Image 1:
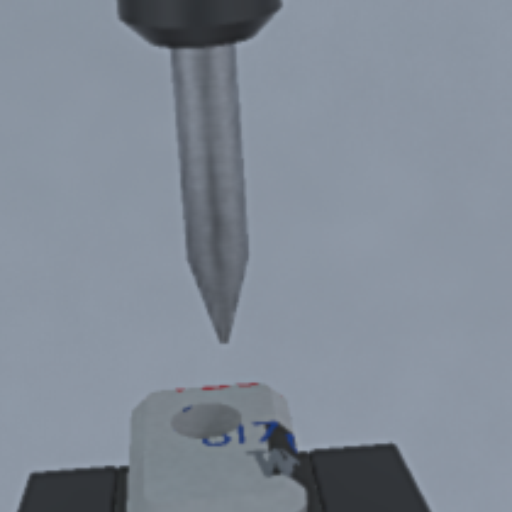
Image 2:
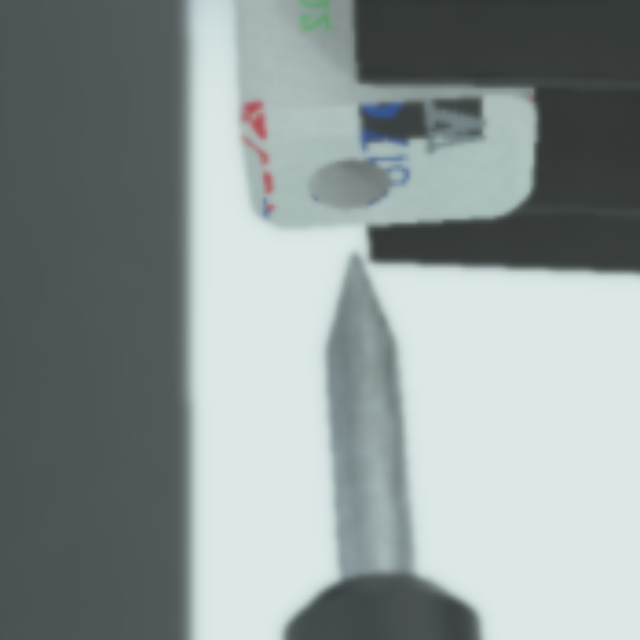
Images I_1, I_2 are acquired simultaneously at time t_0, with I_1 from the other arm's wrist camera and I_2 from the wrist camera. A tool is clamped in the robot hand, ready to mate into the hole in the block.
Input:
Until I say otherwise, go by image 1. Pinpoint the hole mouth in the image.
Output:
(206, 420)
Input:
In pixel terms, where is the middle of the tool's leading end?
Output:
(224, 342)
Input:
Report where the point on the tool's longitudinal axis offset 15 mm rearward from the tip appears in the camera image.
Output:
(211, 166)
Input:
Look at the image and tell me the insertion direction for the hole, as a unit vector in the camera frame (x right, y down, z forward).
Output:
[0.07, 0.96, 0.29]
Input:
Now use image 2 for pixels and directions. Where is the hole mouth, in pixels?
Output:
(349, 185)
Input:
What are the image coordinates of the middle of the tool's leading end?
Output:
(354, 253)
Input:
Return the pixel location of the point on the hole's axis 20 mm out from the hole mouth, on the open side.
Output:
(368, 438)
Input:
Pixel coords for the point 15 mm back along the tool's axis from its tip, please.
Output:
(369, 451)
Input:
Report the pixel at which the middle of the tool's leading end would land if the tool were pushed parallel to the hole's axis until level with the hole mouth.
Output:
(348, 168)
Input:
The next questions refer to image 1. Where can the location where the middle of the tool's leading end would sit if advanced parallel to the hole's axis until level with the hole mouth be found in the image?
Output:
(229, 418)
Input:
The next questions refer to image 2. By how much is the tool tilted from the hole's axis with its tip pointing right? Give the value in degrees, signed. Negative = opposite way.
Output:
0
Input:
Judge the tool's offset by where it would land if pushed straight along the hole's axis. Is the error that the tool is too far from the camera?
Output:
No
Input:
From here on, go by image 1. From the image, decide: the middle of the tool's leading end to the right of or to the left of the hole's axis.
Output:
right
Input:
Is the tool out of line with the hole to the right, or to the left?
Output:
right
